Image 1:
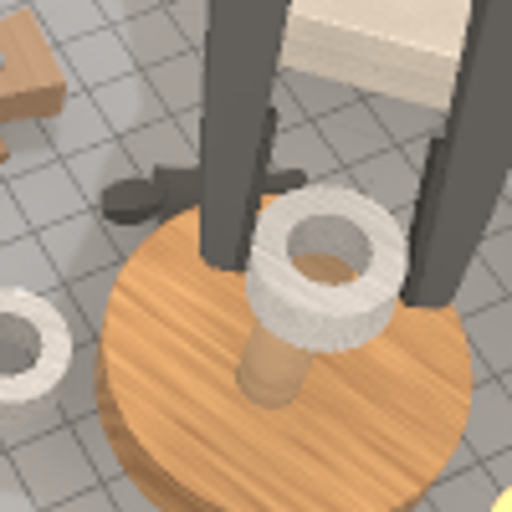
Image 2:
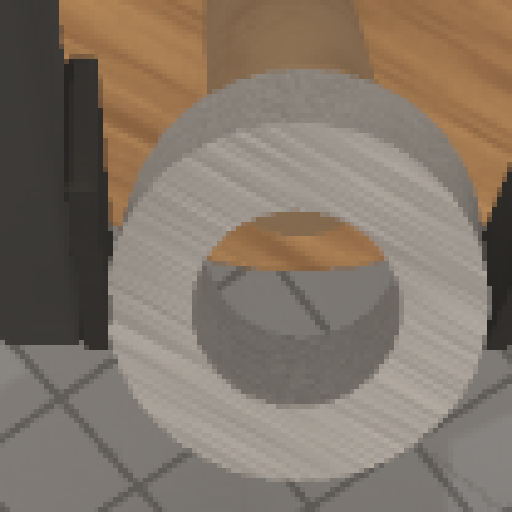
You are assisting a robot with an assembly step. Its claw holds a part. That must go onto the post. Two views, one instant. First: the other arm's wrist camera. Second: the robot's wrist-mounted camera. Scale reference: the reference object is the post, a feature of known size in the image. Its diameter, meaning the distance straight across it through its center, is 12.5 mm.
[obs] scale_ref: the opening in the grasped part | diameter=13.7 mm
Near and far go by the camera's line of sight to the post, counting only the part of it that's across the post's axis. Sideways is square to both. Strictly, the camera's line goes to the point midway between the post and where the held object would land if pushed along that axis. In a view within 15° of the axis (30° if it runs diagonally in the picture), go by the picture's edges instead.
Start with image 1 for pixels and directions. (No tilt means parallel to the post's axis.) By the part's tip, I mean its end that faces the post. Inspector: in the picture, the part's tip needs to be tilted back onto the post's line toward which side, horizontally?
Left
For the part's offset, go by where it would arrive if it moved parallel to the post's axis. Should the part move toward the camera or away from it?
away
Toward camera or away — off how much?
6 mm toward the camera.
